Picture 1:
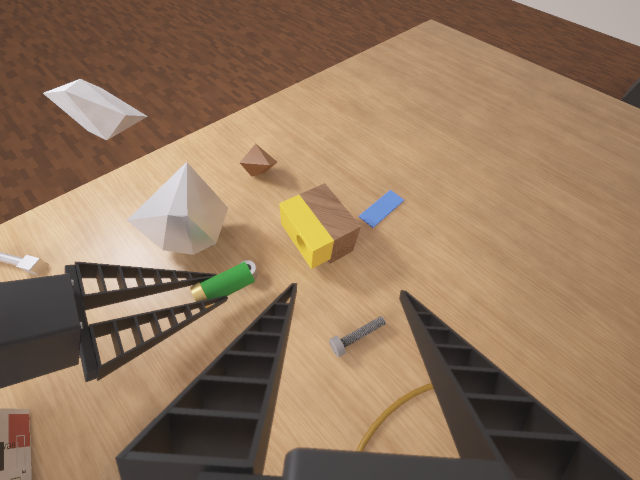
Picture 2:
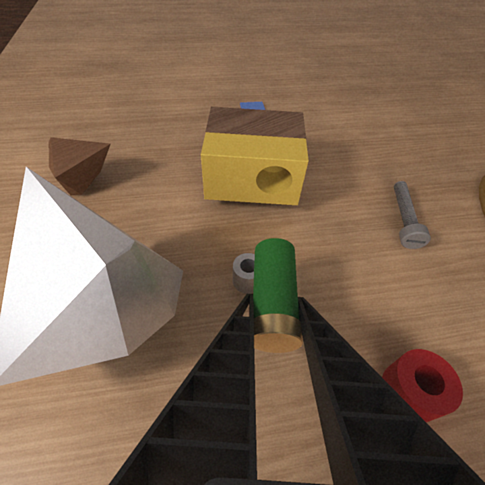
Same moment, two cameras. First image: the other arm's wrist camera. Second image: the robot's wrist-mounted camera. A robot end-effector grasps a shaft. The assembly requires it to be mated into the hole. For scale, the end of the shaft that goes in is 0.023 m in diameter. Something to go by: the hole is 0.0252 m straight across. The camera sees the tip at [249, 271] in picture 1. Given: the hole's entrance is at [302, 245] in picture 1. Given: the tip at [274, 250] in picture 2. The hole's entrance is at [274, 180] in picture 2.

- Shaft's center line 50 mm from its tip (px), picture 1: [201, 296]
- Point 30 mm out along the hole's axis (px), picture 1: [277, 257]
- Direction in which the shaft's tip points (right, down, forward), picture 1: [0.84, -0.43, 0.33]
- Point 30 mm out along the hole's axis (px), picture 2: [274, 211]
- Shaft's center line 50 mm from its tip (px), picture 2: [275, 333]
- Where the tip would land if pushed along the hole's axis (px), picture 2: [274, 180]
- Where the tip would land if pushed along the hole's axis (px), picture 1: [302, 245]

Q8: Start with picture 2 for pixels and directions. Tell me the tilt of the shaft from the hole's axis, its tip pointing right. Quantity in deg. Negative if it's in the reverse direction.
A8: 0

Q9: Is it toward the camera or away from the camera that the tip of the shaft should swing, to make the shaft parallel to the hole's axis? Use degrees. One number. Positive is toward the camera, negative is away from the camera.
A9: 0
